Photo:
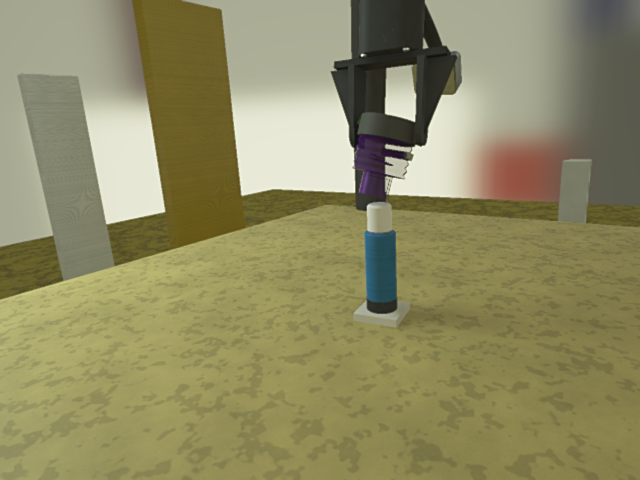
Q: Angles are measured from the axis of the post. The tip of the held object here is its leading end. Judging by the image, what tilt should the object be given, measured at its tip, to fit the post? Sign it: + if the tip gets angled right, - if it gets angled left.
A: 15°

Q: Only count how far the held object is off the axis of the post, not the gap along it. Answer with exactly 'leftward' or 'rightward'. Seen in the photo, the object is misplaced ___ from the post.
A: leftward

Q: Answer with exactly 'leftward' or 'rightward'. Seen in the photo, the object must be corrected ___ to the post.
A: rightward

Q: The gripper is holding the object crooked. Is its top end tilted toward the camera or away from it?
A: away
